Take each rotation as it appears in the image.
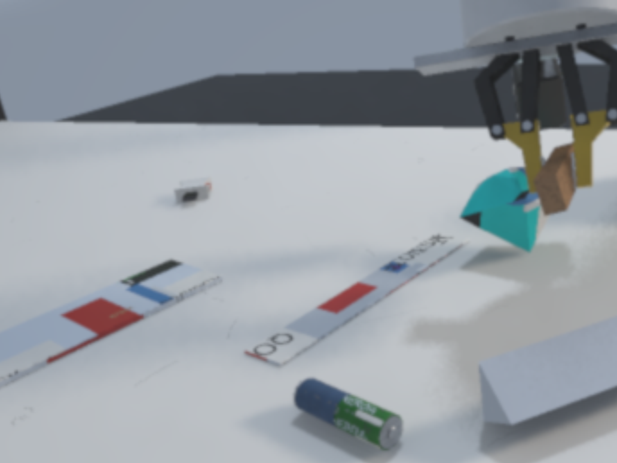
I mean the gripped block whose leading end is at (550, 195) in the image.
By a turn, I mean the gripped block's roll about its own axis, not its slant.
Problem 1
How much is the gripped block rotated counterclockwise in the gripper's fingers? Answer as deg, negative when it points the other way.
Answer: +10
